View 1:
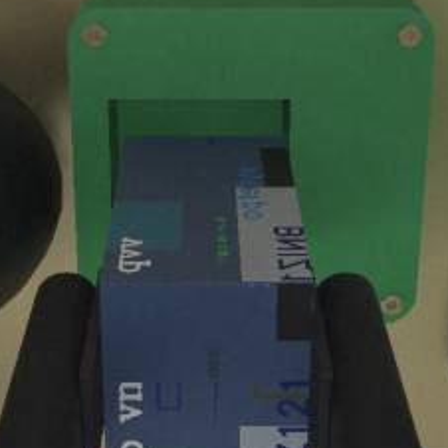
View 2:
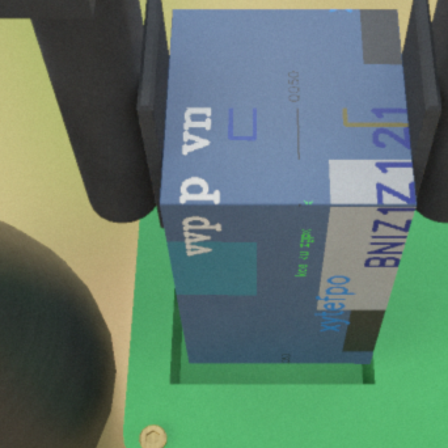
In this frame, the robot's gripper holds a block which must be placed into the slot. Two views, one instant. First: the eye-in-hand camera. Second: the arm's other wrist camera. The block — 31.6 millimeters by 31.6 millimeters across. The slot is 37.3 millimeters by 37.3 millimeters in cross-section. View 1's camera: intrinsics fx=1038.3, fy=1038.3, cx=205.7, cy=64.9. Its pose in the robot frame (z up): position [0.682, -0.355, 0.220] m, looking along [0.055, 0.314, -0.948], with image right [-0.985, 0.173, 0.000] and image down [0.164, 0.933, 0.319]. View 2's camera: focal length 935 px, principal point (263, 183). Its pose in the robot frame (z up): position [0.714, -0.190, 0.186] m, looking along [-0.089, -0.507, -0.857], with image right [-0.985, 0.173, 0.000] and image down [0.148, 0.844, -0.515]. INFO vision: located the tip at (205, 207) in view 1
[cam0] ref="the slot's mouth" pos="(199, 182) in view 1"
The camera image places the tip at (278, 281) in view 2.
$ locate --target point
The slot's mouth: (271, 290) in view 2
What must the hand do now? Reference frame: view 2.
It's lined up and straight, so guide it straight in.
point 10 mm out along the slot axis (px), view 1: (199, 203)
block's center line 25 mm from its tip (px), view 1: (205, 270)
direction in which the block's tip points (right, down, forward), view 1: [0.00, -0.32, 0.95]
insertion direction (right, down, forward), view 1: [0.00, -0.32, 0.95]
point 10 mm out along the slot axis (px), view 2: (272, 267)
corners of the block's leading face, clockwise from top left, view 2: (195, 206), (360, 206), (370, 364), (189, 363)
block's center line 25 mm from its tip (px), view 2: (281, 215)
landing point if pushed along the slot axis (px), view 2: (278, 299)
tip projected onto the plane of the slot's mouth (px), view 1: (205, 190)
